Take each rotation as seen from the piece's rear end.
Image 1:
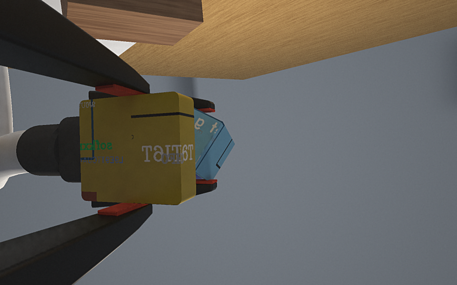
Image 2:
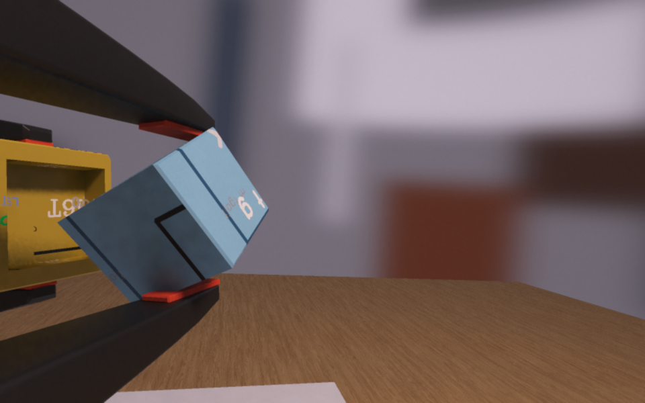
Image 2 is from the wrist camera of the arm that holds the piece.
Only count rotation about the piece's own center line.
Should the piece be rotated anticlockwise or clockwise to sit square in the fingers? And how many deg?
29° clockwise
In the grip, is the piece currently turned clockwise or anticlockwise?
anticlockwise
